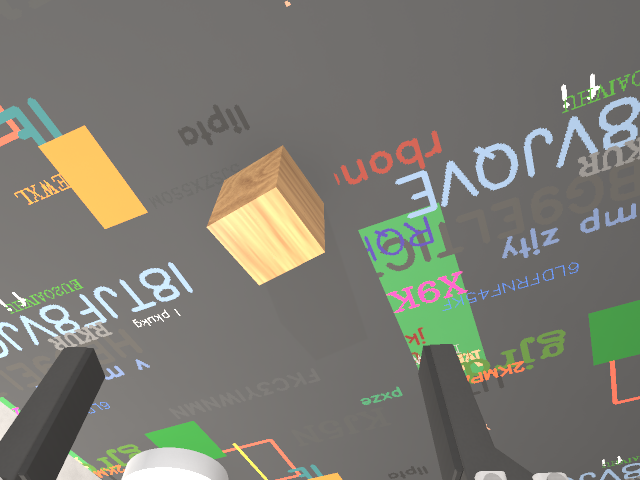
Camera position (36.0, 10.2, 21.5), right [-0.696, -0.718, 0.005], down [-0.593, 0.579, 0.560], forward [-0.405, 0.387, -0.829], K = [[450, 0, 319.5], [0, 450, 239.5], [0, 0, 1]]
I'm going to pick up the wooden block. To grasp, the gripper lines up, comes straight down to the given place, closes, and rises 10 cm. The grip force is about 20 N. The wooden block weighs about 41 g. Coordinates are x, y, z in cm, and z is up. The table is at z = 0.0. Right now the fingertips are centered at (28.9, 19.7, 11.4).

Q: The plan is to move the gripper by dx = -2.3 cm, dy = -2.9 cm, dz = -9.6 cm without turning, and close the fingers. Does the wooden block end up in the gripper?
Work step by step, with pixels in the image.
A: Open fingertips: (247, 207) and (458, 206)
Their height above the table: 1.8 cm
Way in: a finger hits the wooden block at (237, 251).
Answer: No.
